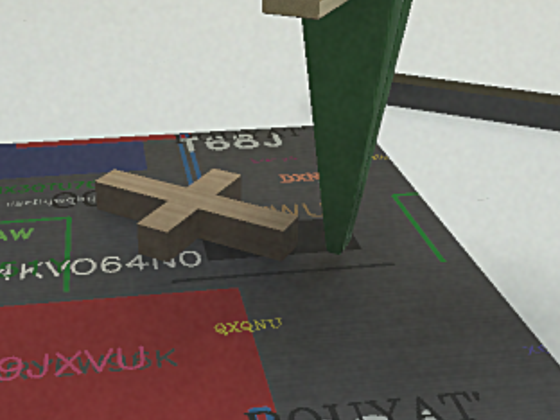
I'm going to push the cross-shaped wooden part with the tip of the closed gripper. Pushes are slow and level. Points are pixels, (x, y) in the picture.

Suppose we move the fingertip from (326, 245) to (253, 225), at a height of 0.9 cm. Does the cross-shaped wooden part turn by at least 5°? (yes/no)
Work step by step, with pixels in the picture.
In the picture, it goes mostly left.
The center of mass is at (192, 212).
The push's line passes through the center of mass.
Pushing left, through the center of mass, slides it with almost no turn.
Answer: no
